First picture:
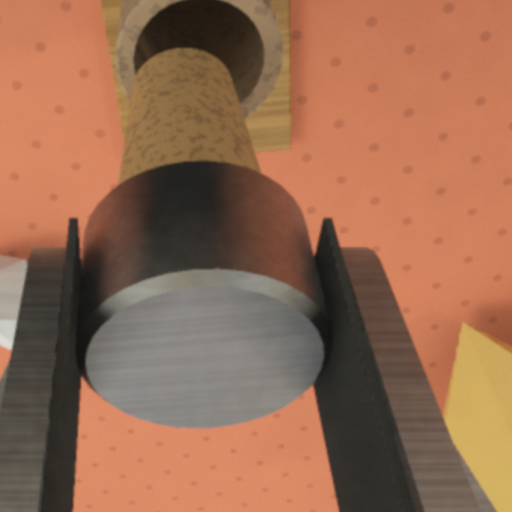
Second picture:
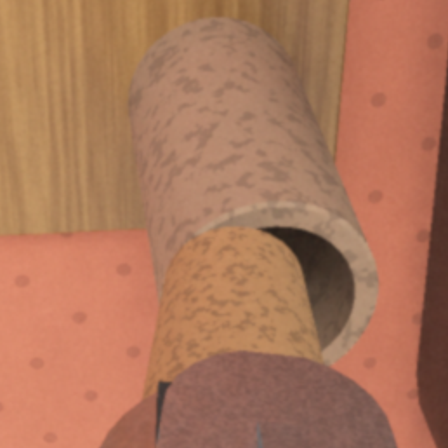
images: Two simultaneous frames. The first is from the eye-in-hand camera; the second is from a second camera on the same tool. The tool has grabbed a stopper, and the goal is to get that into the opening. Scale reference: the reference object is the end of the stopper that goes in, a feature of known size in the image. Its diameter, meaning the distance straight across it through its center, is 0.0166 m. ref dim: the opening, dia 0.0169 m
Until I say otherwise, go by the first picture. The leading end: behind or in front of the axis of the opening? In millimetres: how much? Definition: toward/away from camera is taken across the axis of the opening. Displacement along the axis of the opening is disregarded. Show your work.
The first picture: leading end at [182, 92], opening at [198, 61]
The second picture: leading end at [233, 287], opening at [270, 302]
Let g be the gap along the axis, d the offset away from the first picture's camera, and s the offset to the right in the first picture
s ≈ -2.4 mm
In the first picture it looks 3.8 mm out along the axis: 0.42 g + 0.91 d + 0.03 s = 3.8
In the second picture it looks -2.3 mm out along the axis: 0.57 g - 0.24 d + 0.78 s = -2.3
Solving: g = 0.9 mm, d = 3.9 mm
=> Behind, 3.9 mm
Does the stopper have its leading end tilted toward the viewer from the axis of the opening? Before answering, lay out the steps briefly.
Leading end at [182, 92]
30 mm back along its center line: [195, 257]
If it were straight, that would be at [188, 231]
The difference has a component of 27.6 px away from the viewer
At about 7.71 px/mm, that's 27.6 / 7.71 = 3.6 mm
Its tail end leans asin(3.6 / 30) = 7° that way, so its leading end points toward the viewer
=> Yes
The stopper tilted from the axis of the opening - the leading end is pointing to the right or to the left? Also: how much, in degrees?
Left, 1 degree
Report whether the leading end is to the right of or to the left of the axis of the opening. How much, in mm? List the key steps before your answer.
Leading end at [182, 92], opening at [198, 61]
Gap along the axis ≈ 0.9 mm
Pushed straight in, it lands at [182, 89]
Its miss has a component of 18.5 px to the left
Scale that way ≈ 7.66 px/mm
Offset = 18.5 / 7.66 = 2.4 mm
=> Left, 2.4 mm
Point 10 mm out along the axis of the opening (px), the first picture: [201, 97]
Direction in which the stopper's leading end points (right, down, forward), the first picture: [0.00, -0.69, 0.72]
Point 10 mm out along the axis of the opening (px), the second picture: [287, 362]
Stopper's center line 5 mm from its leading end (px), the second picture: [234, 317]
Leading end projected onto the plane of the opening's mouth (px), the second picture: [232, 282]
